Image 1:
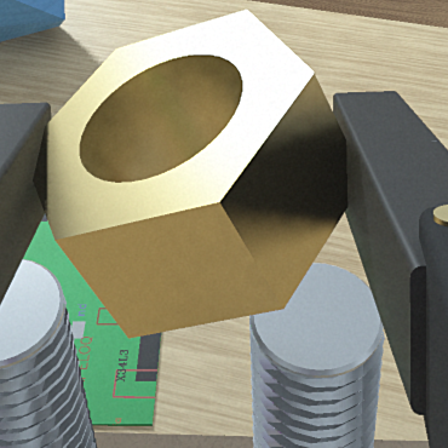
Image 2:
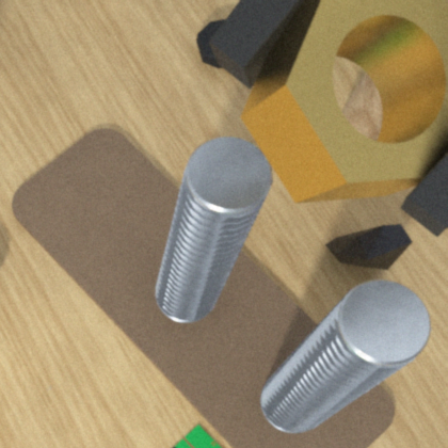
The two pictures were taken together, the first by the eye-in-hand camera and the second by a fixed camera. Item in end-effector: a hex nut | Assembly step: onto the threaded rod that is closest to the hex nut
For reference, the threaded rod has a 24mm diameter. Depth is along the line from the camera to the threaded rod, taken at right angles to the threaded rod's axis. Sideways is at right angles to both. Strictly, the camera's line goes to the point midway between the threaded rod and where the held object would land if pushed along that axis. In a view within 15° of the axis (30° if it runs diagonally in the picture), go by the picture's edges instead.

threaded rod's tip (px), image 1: (316, 313)
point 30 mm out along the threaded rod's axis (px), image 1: (319, 192)
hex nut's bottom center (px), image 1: (220, 214)
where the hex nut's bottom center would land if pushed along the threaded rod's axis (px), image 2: (290, 191)
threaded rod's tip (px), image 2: (229, 172)
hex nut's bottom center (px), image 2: (332, 112)
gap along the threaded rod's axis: 34.1 mm
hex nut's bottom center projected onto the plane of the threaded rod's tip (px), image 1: (229, 353)

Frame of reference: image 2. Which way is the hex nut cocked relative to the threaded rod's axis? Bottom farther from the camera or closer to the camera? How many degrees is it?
11° farther

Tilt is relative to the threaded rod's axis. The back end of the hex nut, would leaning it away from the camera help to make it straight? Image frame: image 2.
Yes

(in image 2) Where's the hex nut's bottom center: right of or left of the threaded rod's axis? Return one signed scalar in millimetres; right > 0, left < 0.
16.9

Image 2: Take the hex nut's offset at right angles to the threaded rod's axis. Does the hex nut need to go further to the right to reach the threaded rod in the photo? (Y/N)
N

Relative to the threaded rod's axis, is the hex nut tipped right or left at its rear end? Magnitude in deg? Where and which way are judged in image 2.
19° right

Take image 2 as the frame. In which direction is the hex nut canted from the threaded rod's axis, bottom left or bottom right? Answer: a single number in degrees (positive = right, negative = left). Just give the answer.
-19
